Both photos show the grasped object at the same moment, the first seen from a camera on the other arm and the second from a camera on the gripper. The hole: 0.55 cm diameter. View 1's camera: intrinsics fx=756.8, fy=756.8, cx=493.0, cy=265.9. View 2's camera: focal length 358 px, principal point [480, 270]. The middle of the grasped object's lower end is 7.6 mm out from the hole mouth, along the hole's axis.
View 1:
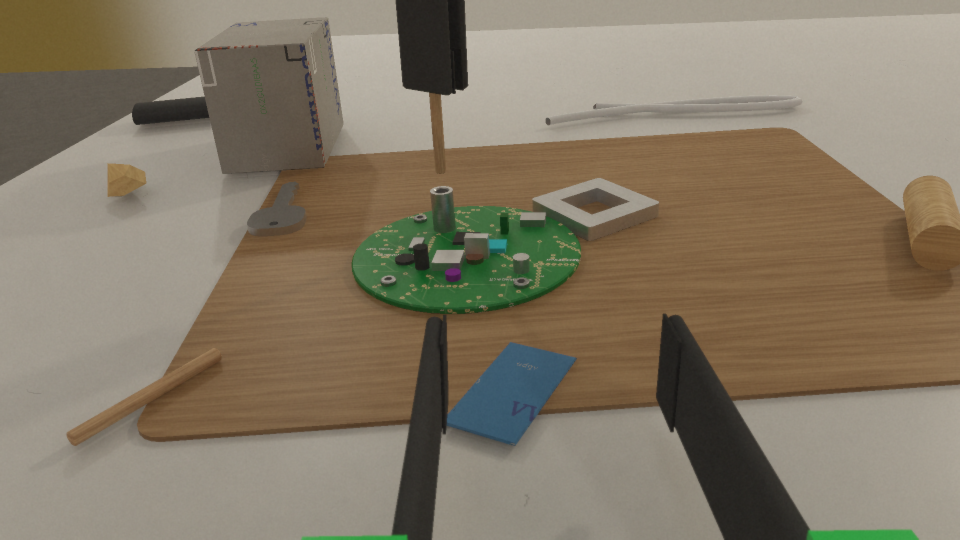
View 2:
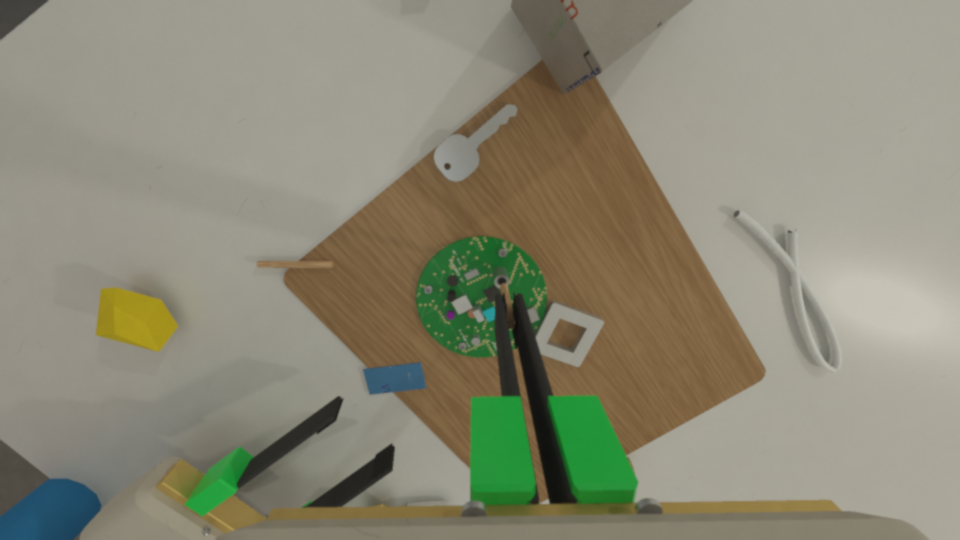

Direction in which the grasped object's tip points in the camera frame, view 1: [0.04, 0.88, 0.47]
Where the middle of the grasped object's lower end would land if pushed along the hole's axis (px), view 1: [442, 189]
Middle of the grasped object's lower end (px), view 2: [503, 286]
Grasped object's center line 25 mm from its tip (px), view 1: [436, 110]
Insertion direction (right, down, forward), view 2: [-0.01, -0.32, 0.95]
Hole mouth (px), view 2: [501, 281]
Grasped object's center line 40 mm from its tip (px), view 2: [509, 318]
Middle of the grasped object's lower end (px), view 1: [440, 171]
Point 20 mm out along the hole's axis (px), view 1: [437, 142]
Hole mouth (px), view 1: [441, 190]
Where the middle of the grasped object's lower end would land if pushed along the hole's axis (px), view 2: [502, 282]
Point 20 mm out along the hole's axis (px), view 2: [504, 294]

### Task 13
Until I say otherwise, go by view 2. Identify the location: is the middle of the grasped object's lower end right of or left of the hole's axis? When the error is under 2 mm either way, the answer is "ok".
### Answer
ok

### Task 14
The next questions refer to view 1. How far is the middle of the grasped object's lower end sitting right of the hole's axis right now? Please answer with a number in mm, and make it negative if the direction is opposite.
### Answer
0.4
